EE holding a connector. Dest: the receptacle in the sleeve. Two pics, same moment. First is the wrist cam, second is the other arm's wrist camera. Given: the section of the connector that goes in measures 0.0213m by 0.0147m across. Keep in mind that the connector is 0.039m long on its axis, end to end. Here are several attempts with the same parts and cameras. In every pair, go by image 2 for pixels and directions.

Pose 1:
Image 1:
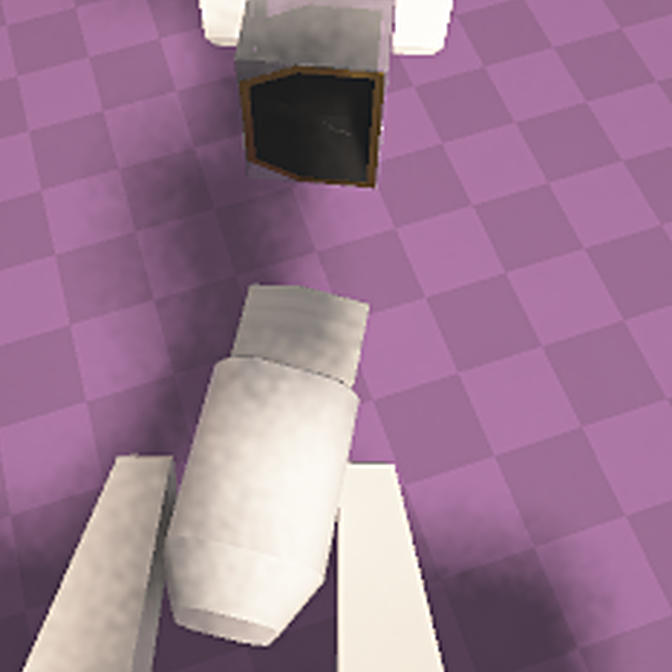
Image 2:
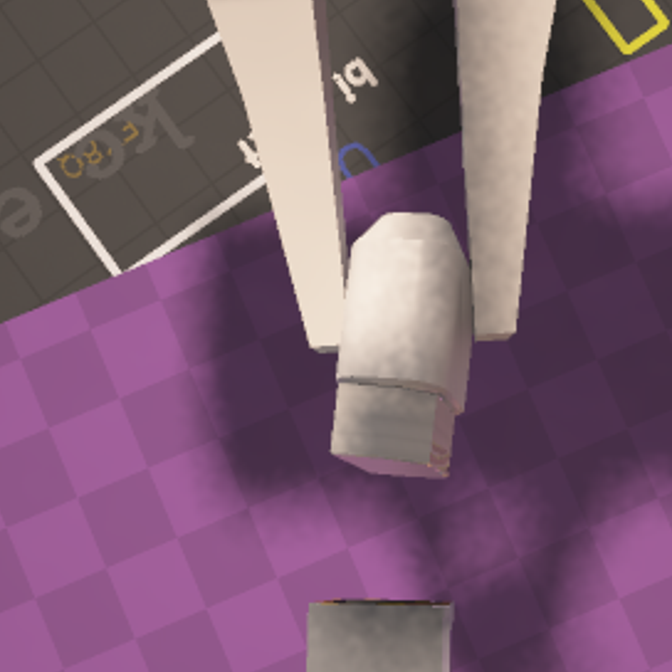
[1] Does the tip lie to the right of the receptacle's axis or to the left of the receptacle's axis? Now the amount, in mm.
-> 0.5 mm right
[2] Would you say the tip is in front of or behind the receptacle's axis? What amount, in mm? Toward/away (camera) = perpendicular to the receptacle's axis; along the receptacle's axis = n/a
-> 13.8 mm behind
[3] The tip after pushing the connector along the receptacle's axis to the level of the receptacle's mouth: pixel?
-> (391, 599)
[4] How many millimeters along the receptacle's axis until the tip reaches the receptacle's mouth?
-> 21.2 mm

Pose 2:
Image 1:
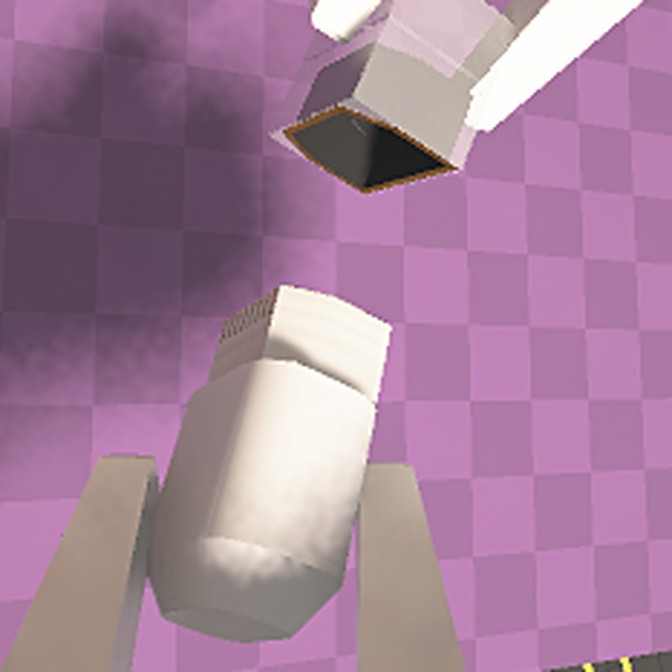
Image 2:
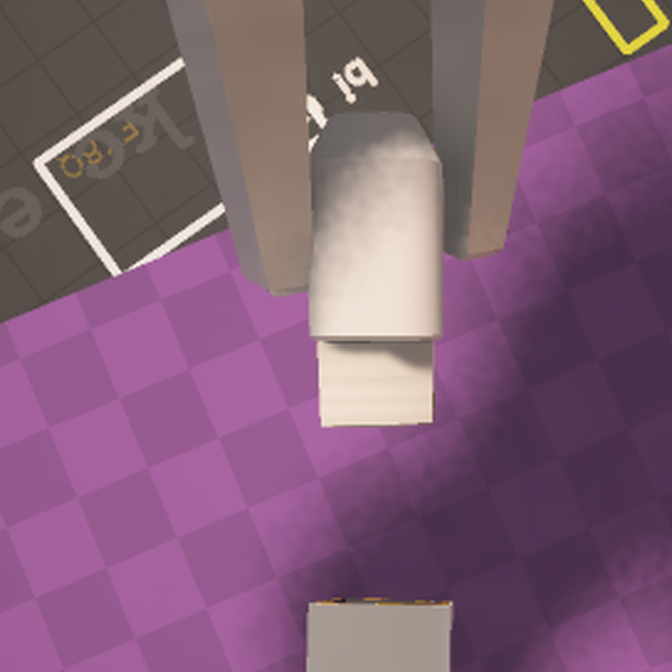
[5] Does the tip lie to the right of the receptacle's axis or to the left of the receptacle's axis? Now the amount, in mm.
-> 1.4 mm left
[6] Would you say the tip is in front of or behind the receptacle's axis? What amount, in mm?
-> 1.1 mm in front
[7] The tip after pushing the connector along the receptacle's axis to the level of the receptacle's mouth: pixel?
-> (378, 602)
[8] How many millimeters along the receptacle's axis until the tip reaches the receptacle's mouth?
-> 26.4 mm

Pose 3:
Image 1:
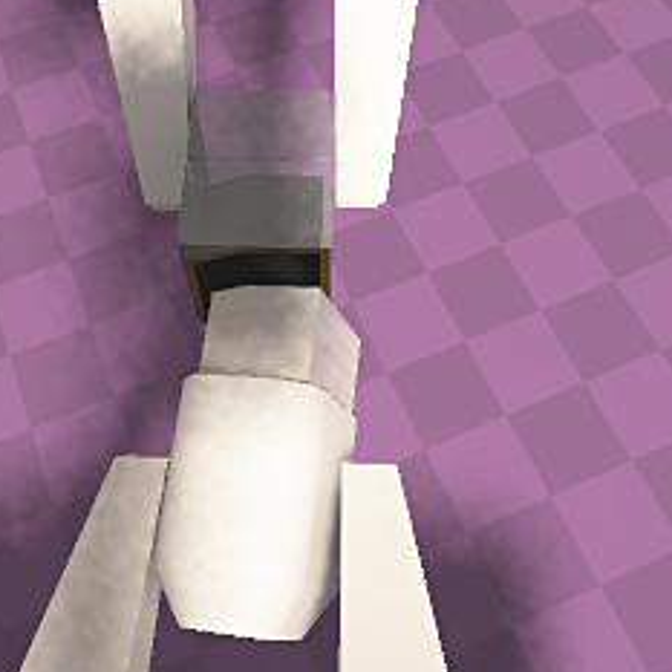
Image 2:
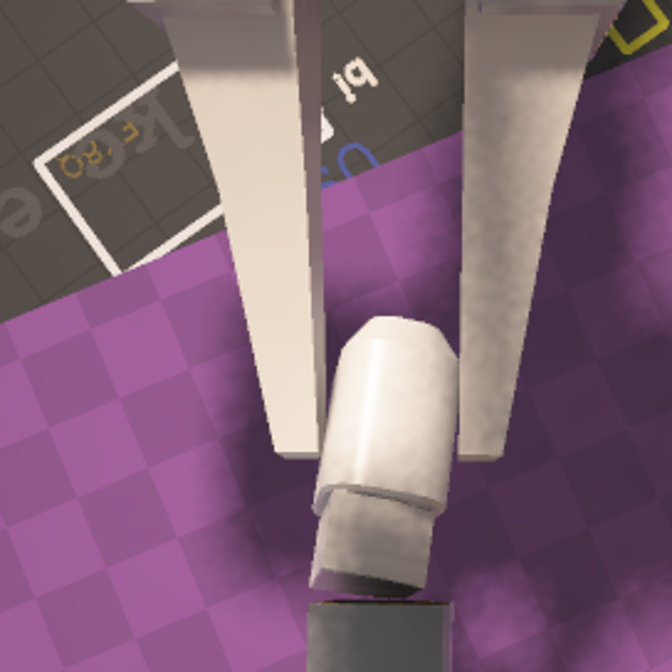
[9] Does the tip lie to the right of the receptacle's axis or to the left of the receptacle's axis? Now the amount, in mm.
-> 3.4 mm left
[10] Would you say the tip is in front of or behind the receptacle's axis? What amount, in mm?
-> 1.2 mm behind
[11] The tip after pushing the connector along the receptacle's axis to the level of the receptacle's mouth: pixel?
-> (364, 601)
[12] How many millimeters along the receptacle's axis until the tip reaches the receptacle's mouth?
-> 2.1 mm
